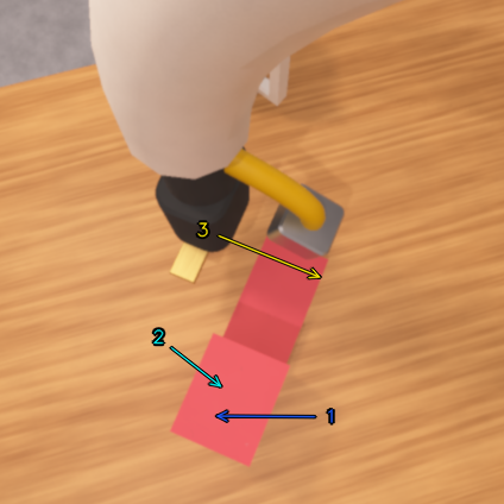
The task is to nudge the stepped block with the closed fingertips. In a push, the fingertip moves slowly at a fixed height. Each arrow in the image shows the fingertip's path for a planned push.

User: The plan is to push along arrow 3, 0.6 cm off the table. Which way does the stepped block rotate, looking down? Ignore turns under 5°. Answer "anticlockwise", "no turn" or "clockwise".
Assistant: clockwise

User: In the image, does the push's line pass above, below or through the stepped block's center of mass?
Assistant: Above it

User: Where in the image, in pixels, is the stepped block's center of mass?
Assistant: (242, 376)

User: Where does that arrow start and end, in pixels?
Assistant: From (218, 235) to (319, 276)
